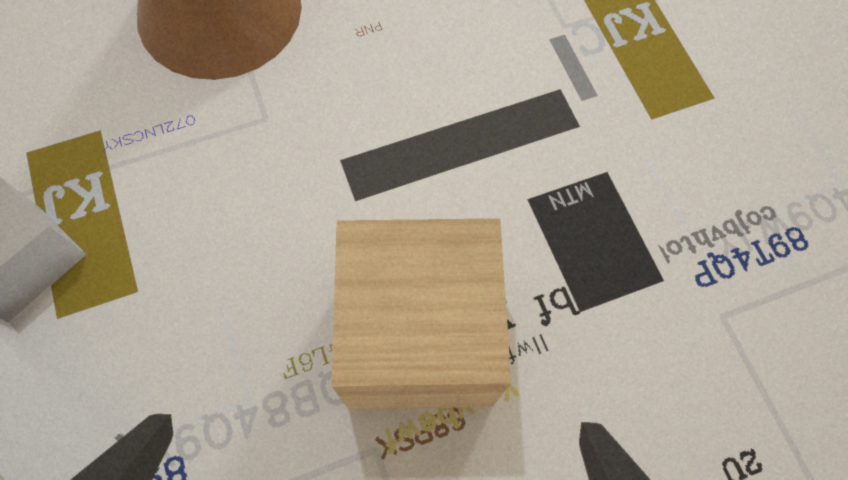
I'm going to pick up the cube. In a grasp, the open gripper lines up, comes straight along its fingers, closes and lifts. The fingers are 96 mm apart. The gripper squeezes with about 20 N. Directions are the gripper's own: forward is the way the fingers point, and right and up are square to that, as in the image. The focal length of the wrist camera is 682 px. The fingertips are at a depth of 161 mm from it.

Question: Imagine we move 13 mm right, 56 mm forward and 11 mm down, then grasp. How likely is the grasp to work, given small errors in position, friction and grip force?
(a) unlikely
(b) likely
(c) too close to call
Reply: b

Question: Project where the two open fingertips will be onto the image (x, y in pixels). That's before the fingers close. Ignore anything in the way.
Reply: (277, 351) and (578, 357)

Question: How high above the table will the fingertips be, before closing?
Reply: 43 mm
